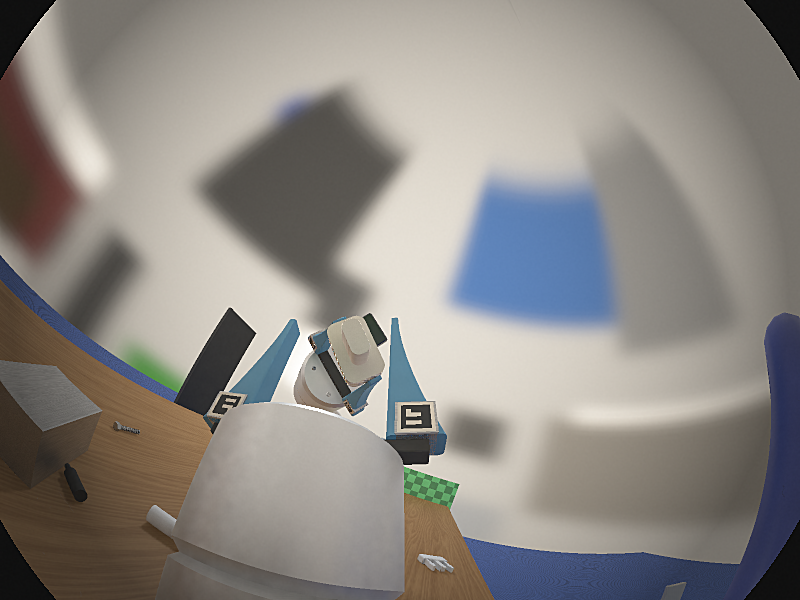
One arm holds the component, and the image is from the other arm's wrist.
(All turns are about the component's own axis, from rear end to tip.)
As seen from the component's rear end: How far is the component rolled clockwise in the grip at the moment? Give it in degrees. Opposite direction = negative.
-7.6
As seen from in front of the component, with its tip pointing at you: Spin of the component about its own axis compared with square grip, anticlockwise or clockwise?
Clockwise
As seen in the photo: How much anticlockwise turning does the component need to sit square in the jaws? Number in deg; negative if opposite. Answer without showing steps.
+7.6
